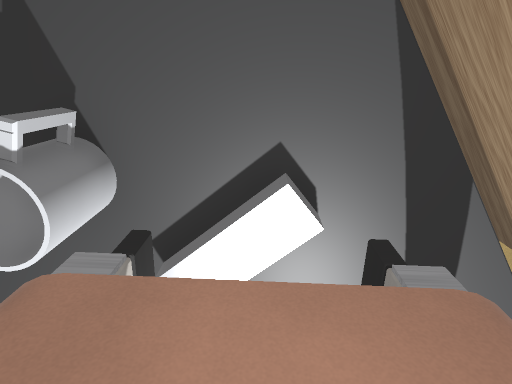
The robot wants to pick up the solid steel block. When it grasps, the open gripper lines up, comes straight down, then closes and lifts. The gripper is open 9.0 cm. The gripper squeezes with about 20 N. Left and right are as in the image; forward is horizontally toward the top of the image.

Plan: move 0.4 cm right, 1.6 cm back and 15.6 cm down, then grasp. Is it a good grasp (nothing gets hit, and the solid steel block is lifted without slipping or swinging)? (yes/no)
no

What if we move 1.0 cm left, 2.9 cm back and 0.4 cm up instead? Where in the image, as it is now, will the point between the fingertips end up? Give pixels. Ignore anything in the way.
(235, 321)

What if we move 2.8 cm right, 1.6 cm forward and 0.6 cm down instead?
(324, 220)
